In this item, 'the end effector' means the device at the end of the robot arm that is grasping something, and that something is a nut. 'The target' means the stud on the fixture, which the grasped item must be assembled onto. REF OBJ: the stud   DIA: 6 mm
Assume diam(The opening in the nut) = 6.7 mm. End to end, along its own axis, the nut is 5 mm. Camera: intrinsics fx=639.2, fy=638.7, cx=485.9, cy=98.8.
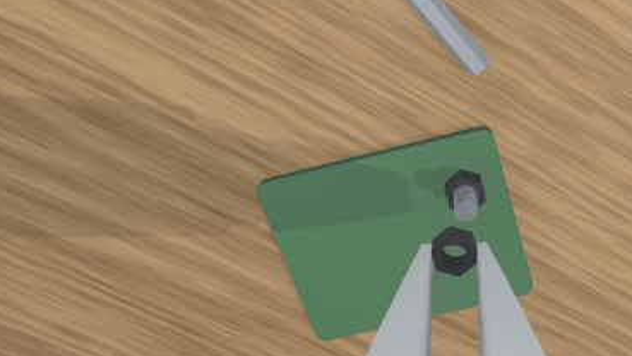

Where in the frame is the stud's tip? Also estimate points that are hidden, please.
[465, 211]
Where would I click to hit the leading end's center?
[455, 244]
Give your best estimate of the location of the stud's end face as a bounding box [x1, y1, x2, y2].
[454, 201, 477, 221]
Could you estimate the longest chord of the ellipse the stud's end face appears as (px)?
24 px
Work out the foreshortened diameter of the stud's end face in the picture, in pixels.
20 px
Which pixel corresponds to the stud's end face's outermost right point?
[477, 211]
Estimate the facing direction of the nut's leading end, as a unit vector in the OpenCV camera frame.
[0.04, -0.36, 0.93]
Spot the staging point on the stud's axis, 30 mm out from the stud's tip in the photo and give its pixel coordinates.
[467, 287]
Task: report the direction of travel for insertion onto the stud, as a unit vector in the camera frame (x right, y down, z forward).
[-0.04, -0.35, 0.94]
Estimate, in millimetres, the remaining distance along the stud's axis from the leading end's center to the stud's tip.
8 mm
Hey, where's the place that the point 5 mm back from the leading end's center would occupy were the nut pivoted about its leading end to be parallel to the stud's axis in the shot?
[455, 256]
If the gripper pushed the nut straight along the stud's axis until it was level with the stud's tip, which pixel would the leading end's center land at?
[455, 226]
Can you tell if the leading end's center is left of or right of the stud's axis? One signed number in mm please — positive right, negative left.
-3
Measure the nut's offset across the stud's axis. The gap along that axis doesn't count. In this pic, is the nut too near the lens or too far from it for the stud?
Too far
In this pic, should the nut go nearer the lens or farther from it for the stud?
Nearer
